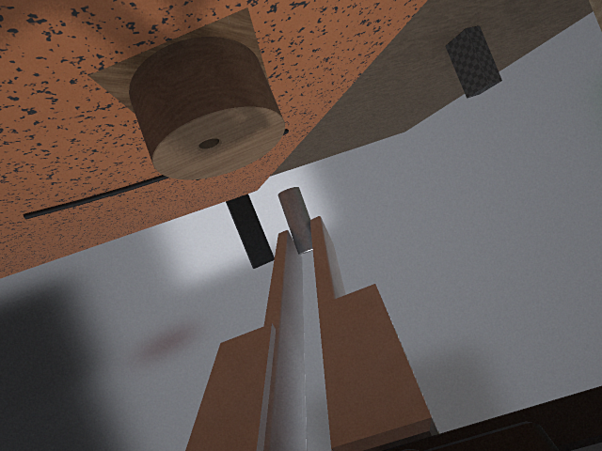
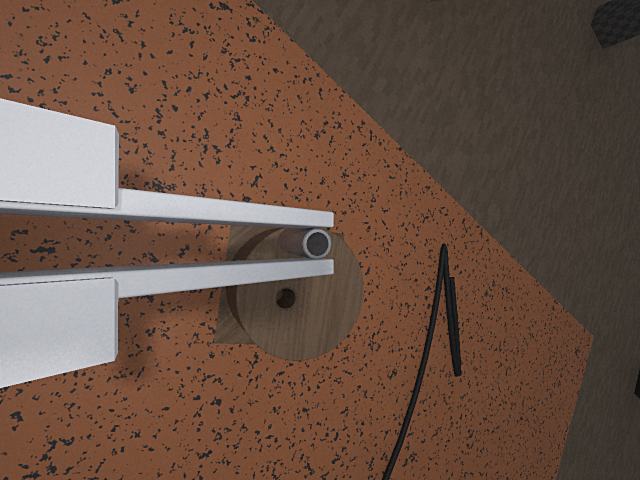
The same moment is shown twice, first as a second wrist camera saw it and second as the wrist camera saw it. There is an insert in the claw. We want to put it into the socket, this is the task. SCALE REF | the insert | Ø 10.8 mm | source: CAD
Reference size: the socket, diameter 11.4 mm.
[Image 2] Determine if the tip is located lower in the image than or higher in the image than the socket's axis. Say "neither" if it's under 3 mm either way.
Higher

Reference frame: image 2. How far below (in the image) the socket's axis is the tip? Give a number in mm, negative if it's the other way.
-27.5

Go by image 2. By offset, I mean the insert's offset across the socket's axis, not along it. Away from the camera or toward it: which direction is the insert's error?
Toward the camera.
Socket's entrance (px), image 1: [209, 145]
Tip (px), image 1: [288, 191]
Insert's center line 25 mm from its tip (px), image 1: [306, 241]
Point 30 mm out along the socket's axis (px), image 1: [228, 195]
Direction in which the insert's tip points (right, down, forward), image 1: [-0.33, -0.94, 0.13]
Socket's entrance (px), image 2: [286, 298]
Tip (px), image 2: [290, 240]
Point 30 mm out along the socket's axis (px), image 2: [305, 308]
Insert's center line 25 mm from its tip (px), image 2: [312, 243]
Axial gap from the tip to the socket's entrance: 44.8 mm
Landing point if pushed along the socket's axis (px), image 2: [264, 241]
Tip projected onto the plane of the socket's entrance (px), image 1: [254, 109]
